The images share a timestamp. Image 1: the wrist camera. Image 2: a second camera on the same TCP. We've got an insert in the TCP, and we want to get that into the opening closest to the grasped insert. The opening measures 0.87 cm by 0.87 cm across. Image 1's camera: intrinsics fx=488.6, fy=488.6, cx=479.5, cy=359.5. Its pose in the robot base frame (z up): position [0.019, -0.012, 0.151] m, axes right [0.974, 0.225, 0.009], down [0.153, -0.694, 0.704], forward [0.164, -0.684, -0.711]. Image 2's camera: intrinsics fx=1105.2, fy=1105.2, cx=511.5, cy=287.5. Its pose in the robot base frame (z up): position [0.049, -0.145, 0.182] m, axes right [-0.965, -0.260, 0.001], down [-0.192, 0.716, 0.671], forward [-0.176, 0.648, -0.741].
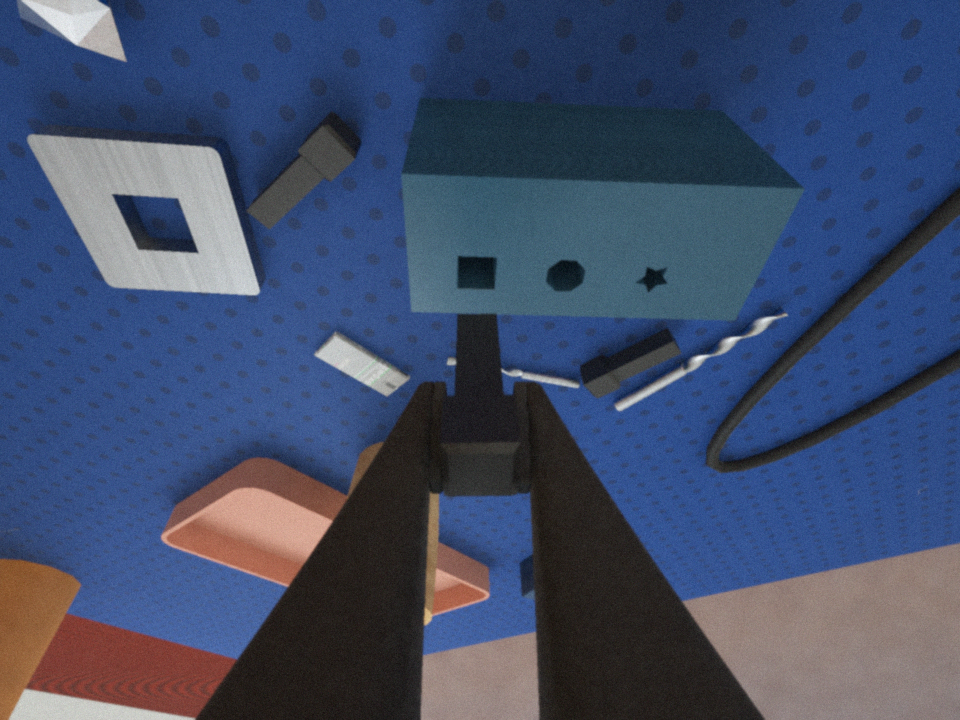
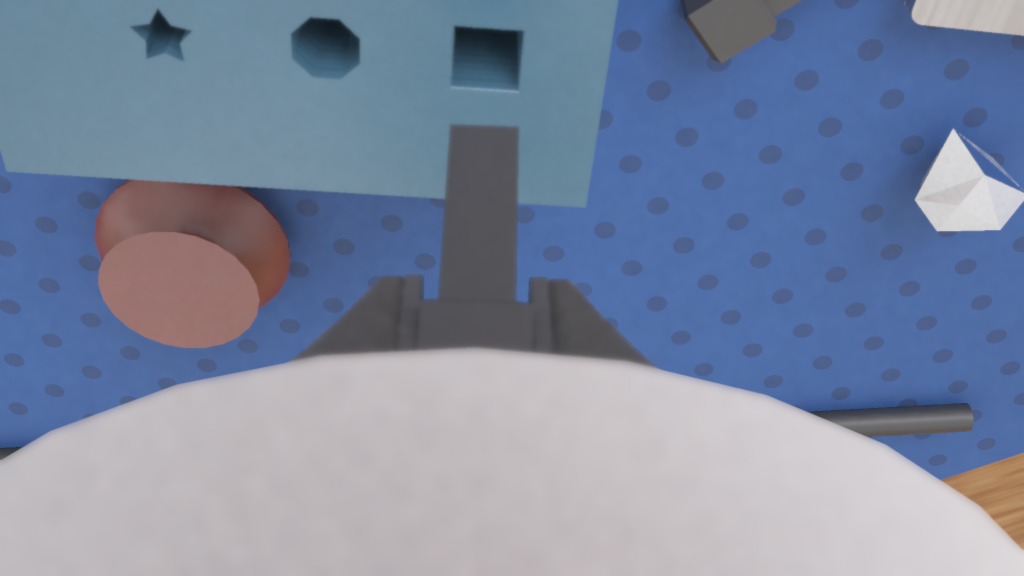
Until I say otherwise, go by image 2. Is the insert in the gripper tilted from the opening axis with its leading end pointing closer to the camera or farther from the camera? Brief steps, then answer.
If it were straight, the insert would be seen about 35° from end-on
It's seen about 44° from end-on
Its tail end leans 44 - 35 = 9° farther from the camera, so its leading end points closer to the camera
Final answer: Closer
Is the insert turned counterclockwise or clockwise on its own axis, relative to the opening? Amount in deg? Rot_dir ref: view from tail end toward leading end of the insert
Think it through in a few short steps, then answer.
Across its leading end, its midline runs from (450, 149) to (517, 151)
Matched to the opening, that would run from (450, 148) to (517, 152)
So it's rolled about 2° counterclockwise
Final answer: 2° counterclockwise
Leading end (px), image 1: (477, 330)
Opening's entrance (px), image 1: (476, 273)
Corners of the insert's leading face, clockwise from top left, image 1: (457, 314), (496, 313), (496, 346), (458, 346)
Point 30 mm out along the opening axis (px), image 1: (477, 368)
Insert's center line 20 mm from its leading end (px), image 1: (478, 395)
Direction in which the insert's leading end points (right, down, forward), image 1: [-0.02, -0.59, 0.81]
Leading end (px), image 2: (484, 150)
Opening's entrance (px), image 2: (486, 59)
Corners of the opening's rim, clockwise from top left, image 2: (454, 26), (524, 31), (518, 91), (451, 87)
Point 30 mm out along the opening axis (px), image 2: (482, 205)
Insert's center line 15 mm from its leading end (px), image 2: (479, 250)
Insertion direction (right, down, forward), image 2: [0.00, -0.67, 0.74]
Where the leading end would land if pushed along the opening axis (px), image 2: (486, 60)
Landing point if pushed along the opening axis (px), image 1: (476, 273)
